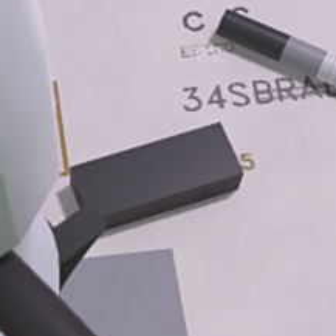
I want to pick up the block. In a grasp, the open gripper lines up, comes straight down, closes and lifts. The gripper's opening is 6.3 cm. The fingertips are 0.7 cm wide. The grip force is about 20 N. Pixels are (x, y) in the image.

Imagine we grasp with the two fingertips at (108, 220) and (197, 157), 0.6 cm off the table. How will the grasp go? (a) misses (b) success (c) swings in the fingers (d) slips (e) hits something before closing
e
